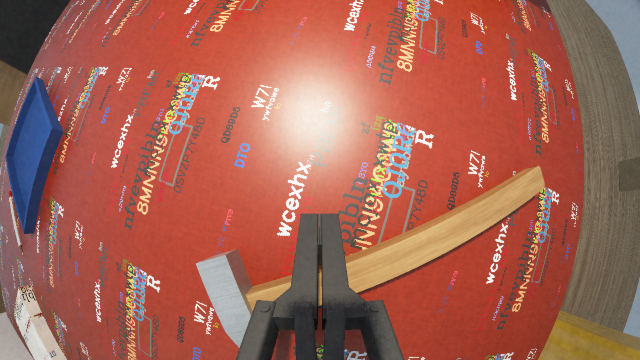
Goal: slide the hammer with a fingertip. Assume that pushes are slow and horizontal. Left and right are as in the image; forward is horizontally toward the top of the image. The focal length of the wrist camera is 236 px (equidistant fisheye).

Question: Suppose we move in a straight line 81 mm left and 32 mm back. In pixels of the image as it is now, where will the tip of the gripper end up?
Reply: (189, 269)

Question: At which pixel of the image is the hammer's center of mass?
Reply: (266, 298)

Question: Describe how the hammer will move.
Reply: It slides, and turns counterclockwise by about 30° (seen from above).

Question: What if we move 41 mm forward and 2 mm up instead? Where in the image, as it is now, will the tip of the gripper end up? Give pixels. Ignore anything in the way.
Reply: (319, 149)
